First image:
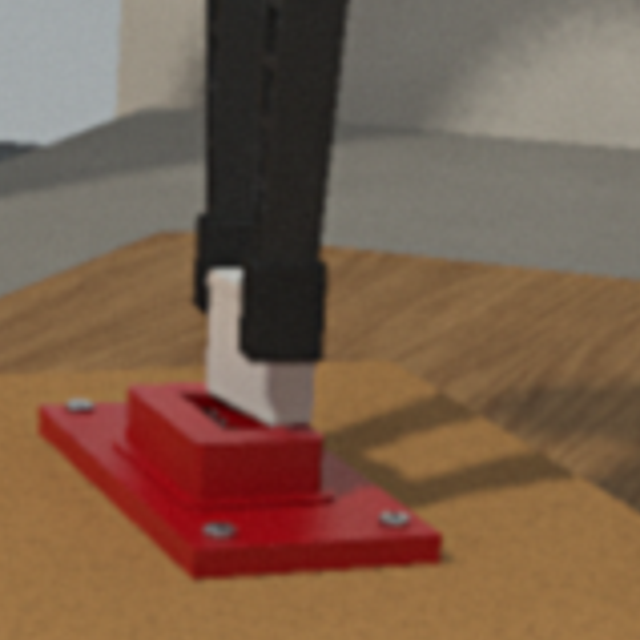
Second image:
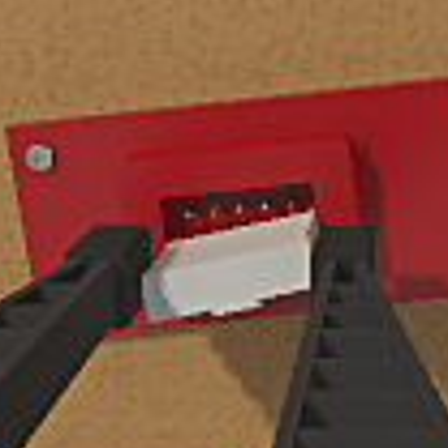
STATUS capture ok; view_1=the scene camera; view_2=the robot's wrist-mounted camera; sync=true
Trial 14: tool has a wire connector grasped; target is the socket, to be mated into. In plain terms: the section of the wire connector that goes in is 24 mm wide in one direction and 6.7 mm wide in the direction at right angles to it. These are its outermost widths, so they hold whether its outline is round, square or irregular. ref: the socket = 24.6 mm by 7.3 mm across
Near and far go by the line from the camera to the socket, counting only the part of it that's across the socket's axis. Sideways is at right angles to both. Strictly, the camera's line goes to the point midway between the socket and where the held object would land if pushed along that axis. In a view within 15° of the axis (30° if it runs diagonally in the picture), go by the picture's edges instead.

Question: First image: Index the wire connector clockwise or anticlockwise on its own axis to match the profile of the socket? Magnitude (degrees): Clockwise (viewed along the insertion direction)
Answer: Clockwise, 6.8°

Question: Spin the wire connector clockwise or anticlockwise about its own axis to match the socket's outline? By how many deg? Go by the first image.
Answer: Clockwise, 6.8°

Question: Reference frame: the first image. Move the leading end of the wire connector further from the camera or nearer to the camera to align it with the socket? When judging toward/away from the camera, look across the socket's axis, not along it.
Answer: Nearer

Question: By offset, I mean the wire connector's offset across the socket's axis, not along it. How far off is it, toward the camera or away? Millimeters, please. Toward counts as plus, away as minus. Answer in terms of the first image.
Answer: -2.4 mm

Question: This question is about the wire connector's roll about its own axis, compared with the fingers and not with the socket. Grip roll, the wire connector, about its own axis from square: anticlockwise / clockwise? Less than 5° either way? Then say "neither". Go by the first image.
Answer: Anticlockwise

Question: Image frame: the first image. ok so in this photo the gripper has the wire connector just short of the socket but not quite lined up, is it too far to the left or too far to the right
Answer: too far to the right
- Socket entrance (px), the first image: (223, 410)
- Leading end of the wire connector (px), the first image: (258, 407)
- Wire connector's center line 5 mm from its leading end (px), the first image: (259, 375)
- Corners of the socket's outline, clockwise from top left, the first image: (176, 392), (221, 391), (272, 429), (226, 431)
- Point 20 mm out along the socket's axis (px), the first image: (230, 283)
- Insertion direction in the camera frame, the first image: [-0.06, 0.99, 0.10]
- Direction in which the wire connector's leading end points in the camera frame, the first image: [-0.06, 0.99, 0.10]
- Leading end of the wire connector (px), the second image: (246, 246)
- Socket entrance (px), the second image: (238, 211)
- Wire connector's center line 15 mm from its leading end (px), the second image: (232, 273)
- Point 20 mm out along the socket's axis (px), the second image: (218, 245)
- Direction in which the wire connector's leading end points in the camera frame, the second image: [0.00, -0.19, 0.98]
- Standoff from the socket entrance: 0.1 mm
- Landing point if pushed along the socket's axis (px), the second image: (246, 246)
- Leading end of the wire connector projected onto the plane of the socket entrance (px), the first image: (258, 408)
